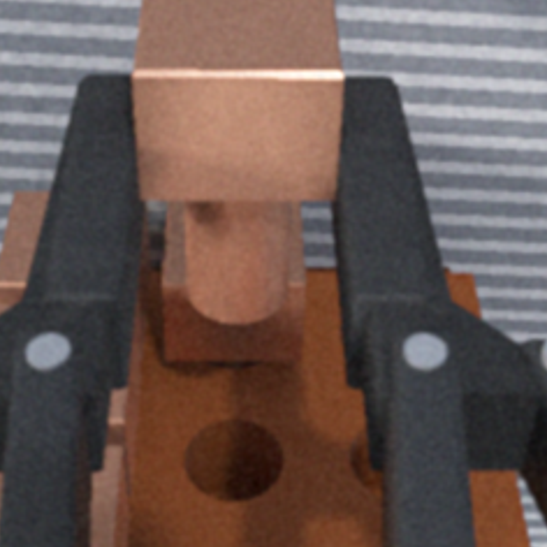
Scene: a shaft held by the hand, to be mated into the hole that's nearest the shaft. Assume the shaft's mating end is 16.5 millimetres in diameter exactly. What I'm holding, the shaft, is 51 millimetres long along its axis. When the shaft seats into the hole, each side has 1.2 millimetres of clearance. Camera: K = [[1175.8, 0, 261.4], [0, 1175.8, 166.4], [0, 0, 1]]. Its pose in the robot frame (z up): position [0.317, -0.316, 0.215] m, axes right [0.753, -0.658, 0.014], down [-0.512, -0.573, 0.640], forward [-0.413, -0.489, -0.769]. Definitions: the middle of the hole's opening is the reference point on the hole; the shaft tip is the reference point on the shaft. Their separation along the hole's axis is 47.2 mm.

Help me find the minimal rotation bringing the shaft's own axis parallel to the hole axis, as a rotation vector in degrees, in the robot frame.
[0, 0, 0]

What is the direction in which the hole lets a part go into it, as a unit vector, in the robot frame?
[-0.67, -0.74, 0.00]

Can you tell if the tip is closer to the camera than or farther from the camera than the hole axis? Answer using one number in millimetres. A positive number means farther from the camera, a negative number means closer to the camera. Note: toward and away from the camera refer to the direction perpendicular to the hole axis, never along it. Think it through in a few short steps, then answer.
Tip at (238, 285), hole at (233, 459)
Gap along the axis ≈ 47.2 mm
Pushed straight in, it lands at (237, 462)
Its miss has a component of 3.8 px closer to the camera
Scale that way ≈ 4.43 px/mm
Offset = 3.8 / 4.43 = 0.9 mm
Answer: -0.9

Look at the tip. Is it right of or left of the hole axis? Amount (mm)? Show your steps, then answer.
Tip at (238, 285), hole at (233, 459)
Gap along the axis ≈ 47.2 mm
Pushed straight in, it lands at (237, 462)
Its miss has a component of 4.0 px right
Scale that way ≈ 5.32 px/mm
Offset = 4.0 / 5.32 = 0.8 mm
Answer: right, 0.8 mm

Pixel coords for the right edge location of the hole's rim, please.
(283, 458)

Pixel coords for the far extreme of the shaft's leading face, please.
(238, 250)

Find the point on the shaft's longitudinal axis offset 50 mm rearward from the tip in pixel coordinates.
(238, 24)

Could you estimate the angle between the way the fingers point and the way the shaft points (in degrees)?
90°

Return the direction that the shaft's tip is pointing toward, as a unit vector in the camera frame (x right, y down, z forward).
[-0.01, 0.77, 0.64]

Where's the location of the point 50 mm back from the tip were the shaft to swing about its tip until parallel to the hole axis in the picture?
(238, 24)
